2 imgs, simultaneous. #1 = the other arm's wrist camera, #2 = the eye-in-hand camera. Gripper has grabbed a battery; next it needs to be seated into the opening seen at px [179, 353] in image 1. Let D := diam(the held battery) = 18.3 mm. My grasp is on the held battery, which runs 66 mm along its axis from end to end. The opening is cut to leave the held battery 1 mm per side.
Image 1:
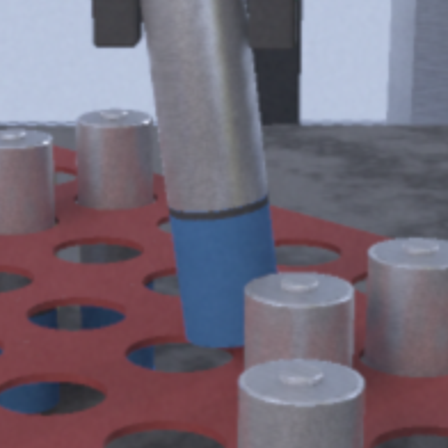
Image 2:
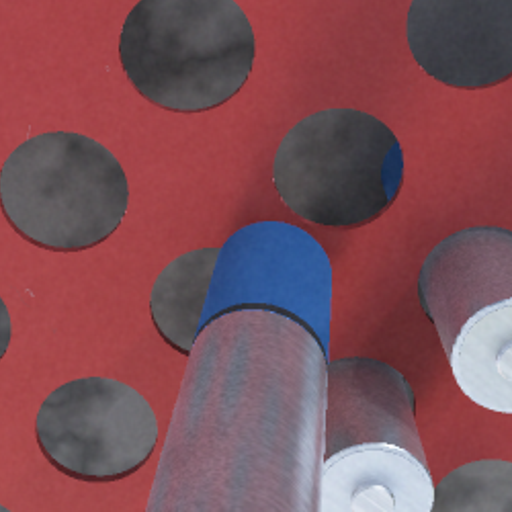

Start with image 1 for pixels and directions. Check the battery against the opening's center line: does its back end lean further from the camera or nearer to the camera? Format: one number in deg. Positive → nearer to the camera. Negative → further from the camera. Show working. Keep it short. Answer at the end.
If it were straight, the battery would be seen about 70° from end-on
It's seen about 72° from end-on
Its back end leans 72 - 70 = 2° further from the camera, so its leading end points nearer to the camera
Answer: -2
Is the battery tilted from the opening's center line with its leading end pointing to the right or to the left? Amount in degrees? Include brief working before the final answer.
Leading end at (234, 332)
50 mm back along its center line: (201, 67)
If it were straight, that would be at (237, 66)
The difference has a component of 35.6 px to the left
At about 5.66 px/mm, that's 35.6 / 5.66 = 6.3 mm
Its back end leans asin(6.3 / 50) = 7° that way, so its leading end points to the right
Answer: right, 7°
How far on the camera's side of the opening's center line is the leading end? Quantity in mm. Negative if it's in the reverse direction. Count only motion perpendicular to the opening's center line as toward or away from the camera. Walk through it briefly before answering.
Image 1: leading end at (234, 332), opening at (179, 353)
Image 2: leading end at (273, 273), opening at (213, 305)
Let g be the gap along the axis, d the offset away from image 1's camera, and s the offset to the right in image 1
s ≈ 10.2 mm
In image 1 it looks 3.9 mm out along the axis: 0.94 g + 0.35 d - 0.01 s = 3.9
In image 2 it looks -4.9 mm out along the axis: 0.51 g - 0.85 d - 0.13 s = -4.9
Solving: g = 2.2 mm, d = 5.5 mm
Answer: -5.5
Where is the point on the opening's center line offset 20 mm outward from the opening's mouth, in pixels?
(179, 249)
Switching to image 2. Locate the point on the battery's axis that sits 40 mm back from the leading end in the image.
(245, 442)
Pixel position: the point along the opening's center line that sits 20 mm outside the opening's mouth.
(211, 381)
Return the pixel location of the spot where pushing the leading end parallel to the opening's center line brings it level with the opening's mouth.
(272, 267)
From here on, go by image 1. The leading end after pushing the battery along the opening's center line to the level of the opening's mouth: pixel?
(234, 343)
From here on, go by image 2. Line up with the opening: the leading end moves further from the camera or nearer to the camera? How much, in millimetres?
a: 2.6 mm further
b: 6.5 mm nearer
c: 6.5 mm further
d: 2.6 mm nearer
c
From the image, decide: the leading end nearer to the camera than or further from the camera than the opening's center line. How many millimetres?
nearer, 6.5 mm
